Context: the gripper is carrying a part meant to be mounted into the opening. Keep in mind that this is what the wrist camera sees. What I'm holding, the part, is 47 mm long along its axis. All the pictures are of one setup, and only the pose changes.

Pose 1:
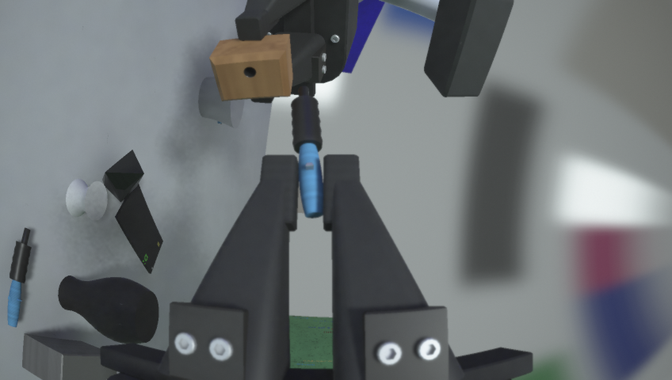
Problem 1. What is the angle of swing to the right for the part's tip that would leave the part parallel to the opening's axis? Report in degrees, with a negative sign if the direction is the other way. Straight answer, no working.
7.3

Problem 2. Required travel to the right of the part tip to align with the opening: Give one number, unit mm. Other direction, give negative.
-19.6

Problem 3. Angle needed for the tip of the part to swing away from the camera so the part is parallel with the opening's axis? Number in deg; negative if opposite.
8.5

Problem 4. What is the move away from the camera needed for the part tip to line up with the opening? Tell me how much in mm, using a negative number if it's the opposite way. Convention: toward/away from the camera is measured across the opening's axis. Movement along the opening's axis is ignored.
-2.8
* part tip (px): (303, 89)

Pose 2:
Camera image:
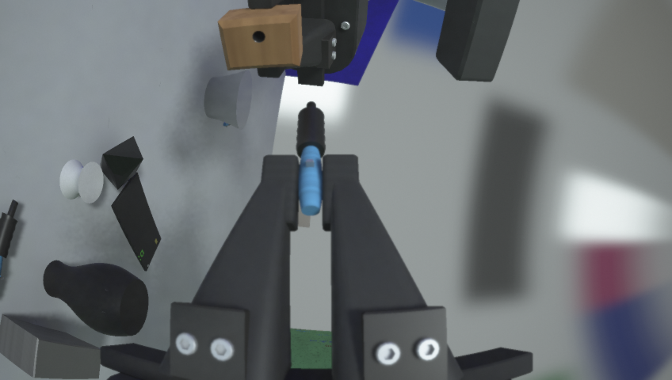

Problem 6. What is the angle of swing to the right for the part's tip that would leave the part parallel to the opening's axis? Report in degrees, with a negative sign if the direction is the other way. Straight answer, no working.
2.0

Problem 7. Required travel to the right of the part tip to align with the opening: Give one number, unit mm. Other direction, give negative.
-23.9

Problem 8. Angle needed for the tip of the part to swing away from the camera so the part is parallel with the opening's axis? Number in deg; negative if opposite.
-0.8

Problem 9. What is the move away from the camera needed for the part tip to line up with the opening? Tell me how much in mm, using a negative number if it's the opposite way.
-20.9
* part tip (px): (311, 104)

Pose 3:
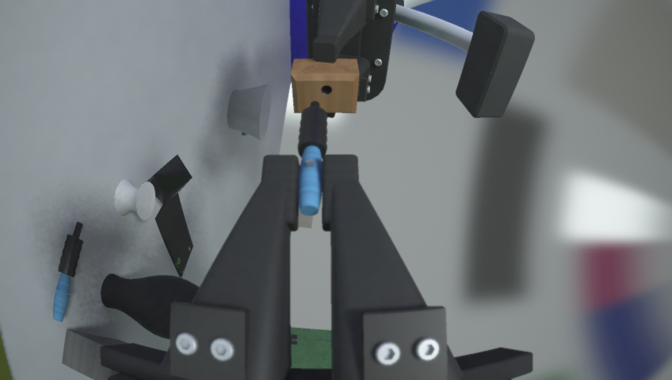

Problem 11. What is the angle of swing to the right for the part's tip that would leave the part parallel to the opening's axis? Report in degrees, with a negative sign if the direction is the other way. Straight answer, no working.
0.0

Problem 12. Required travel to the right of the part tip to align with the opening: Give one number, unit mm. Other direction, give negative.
4.2

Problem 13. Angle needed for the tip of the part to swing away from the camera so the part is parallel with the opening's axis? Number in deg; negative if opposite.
0.0
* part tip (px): (315, 104)

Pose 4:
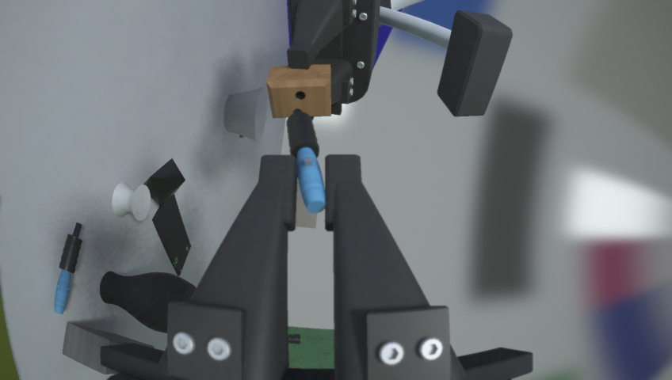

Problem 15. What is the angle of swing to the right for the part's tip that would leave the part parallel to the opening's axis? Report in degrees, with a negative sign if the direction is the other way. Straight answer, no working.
9.3

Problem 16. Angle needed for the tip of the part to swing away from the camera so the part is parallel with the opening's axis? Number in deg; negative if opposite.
-7.2

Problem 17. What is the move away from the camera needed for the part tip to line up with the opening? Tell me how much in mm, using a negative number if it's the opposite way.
2.3
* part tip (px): (297, 112)

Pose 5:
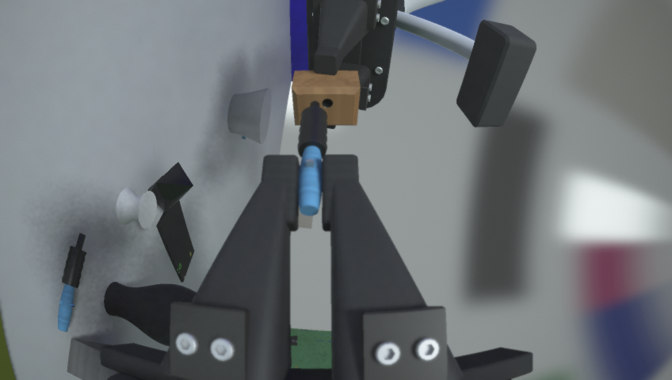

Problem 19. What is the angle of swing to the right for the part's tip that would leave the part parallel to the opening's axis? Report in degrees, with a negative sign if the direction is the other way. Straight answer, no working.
0.0

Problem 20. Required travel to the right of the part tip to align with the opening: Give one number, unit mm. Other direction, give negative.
4.8

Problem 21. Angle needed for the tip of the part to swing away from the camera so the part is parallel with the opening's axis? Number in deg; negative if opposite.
0.0

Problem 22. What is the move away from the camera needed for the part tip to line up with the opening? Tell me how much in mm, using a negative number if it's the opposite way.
4.0
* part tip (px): (315, 104)

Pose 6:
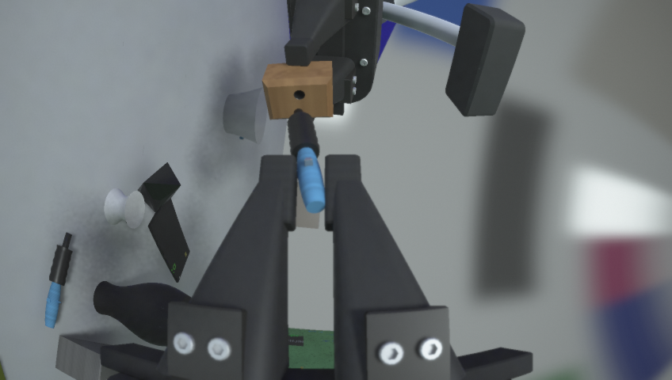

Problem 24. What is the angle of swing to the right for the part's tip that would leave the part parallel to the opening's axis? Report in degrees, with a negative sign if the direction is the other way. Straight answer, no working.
8.8

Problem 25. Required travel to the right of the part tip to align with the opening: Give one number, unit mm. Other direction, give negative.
-0.6

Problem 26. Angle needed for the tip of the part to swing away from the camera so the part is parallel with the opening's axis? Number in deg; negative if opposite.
-7.1

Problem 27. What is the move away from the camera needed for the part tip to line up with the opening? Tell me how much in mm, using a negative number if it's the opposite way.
-3.5
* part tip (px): (298, 112)

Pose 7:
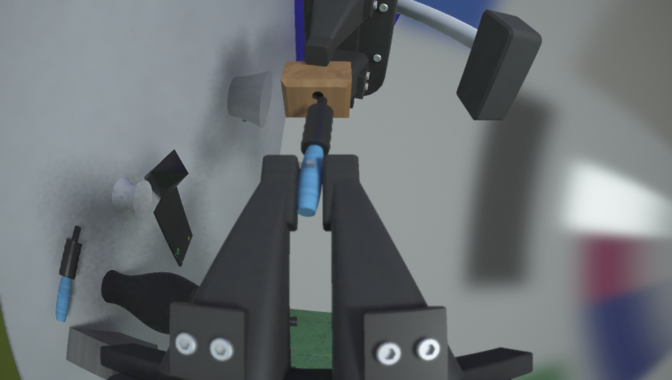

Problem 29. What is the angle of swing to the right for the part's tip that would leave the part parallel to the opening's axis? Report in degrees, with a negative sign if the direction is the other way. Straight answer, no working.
-3.0

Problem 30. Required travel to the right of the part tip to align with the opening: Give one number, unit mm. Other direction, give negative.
-1.9

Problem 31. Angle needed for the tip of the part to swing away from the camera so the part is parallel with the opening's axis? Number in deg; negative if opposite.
0.0

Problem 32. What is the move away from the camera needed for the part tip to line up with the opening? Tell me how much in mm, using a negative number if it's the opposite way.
2.6
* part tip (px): (322, 100)

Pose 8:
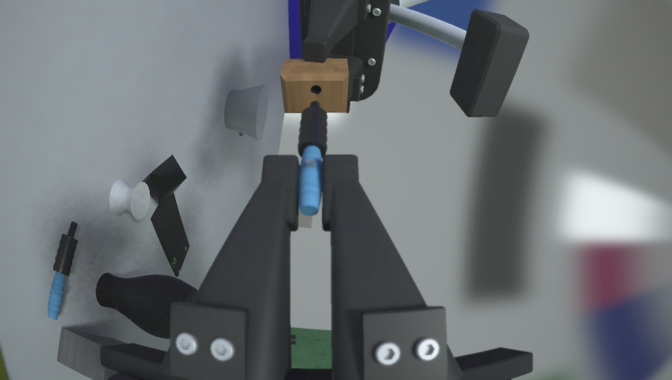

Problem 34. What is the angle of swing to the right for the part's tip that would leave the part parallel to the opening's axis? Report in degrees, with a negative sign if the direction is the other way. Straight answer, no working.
0.0

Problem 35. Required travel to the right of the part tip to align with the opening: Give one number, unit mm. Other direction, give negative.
0.0

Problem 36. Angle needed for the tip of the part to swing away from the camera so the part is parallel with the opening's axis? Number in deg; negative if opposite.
0.0

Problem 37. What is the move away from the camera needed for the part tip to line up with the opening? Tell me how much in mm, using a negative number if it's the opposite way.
0.0
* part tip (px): (315, 104)
